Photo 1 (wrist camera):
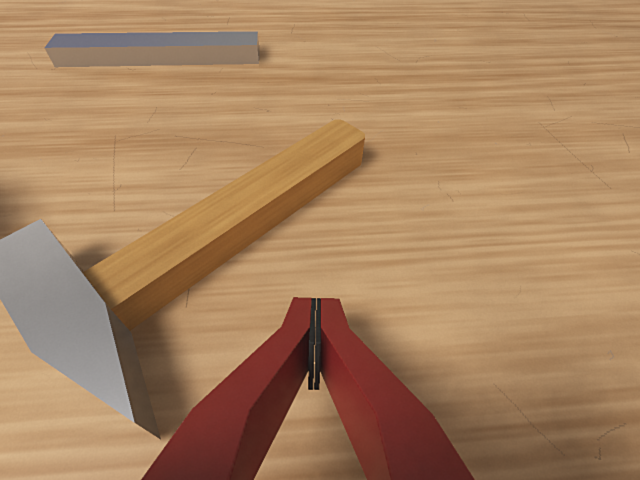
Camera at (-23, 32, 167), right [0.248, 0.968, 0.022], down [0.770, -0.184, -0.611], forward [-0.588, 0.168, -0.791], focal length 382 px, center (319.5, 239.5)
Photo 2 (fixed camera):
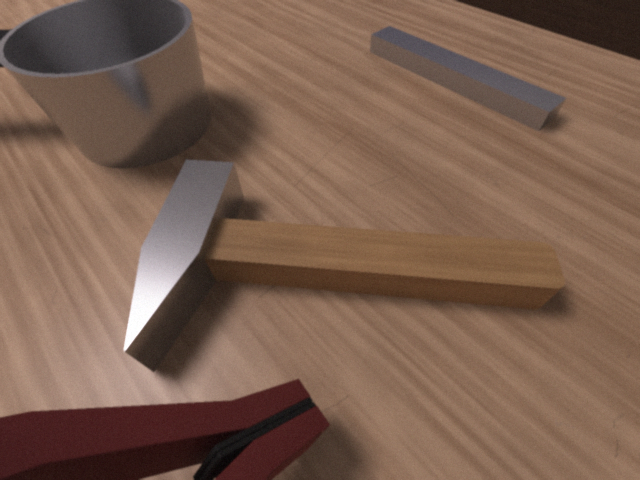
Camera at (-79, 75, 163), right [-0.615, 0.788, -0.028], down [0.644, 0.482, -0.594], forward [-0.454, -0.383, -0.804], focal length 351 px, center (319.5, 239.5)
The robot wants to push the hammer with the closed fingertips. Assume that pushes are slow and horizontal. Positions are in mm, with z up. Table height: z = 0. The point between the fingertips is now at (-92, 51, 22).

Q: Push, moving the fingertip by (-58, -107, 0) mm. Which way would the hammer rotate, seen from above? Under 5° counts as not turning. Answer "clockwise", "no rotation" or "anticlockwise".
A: anticlockwise

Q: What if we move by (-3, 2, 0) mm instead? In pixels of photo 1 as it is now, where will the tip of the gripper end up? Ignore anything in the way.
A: (318, 309)

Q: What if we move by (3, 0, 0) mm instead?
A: (317, 324)
